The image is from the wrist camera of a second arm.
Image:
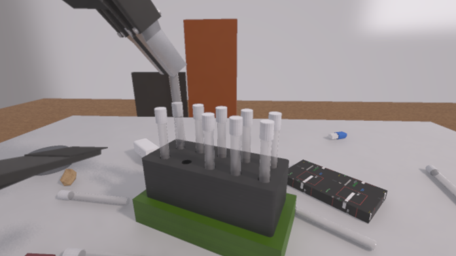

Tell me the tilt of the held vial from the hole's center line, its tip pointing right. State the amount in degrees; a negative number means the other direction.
3
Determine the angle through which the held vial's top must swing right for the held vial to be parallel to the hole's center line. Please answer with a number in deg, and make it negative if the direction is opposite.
3
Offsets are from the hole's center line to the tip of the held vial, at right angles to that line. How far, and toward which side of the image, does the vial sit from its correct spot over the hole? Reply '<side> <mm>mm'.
left 2.8mm
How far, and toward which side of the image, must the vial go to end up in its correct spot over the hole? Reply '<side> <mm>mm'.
right 2.8mm
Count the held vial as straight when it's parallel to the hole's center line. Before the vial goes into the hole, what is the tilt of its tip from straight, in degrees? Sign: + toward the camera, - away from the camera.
-3°
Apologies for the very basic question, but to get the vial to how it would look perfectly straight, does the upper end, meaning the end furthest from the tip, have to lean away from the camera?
Yes
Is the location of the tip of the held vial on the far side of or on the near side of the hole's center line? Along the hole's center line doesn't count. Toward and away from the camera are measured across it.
Far side
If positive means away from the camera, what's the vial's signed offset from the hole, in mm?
+25.9 mm
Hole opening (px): (186, 161)
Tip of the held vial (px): (182, 140)
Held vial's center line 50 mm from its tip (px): (175, 93)
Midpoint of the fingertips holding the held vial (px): (172, 69)
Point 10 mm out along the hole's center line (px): (185, 152)
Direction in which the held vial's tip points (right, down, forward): [0.04, 0.92, 0.38]
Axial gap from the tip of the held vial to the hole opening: 12.0 mm
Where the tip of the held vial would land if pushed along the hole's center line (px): (182, 150)
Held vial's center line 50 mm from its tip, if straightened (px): (178, 93)
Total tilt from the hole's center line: 5°
